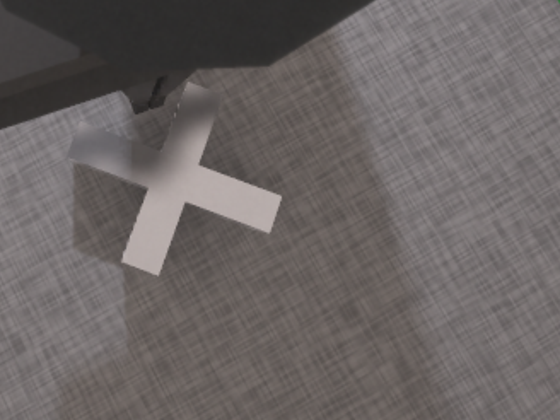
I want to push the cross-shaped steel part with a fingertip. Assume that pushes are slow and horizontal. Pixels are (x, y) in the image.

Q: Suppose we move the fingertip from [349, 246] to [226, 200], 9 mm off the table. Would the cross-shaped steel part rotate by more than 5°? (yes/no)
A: no
